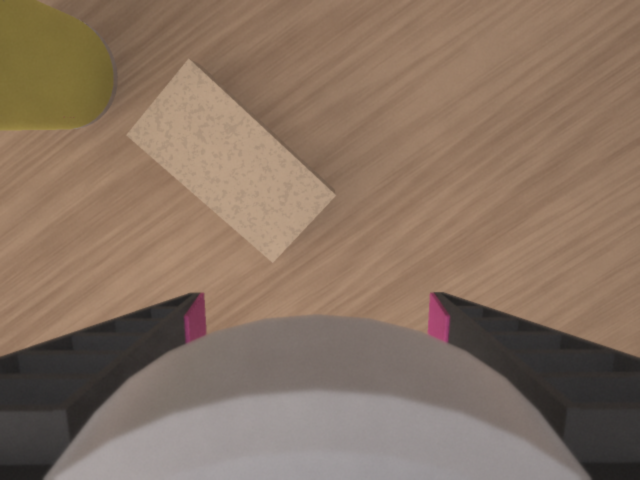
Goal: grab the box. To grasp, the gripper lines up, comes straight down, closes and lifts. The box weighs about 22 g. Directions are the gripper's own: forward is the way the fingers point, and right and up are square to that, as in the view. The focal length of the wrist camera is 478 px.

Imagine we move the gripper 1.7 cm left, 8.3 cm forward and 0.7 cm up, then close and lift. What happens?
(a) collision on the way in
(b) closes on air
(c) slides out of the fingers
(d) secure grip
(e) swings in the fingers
c

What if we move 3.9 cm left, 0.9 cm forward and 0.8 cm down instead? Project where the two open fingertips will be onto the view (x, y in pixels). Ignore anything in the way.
[103, 324] and [312, 323]

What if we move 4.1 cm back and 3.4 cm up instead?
[157, 243] and [476, 242]

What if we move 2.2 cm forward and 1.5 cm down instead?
[220, 326] and [413, 325]

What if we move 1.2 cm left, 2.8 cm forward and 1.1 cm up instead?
[189, 257] and [383, 257]

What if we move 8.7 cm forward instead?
[244, 248] and [390, 248]

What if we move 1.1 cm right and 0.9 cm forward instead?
[242, 303] and [454, 303]

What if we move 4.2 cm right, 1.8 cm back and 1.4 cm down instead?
[332, 378] and [576, 377]
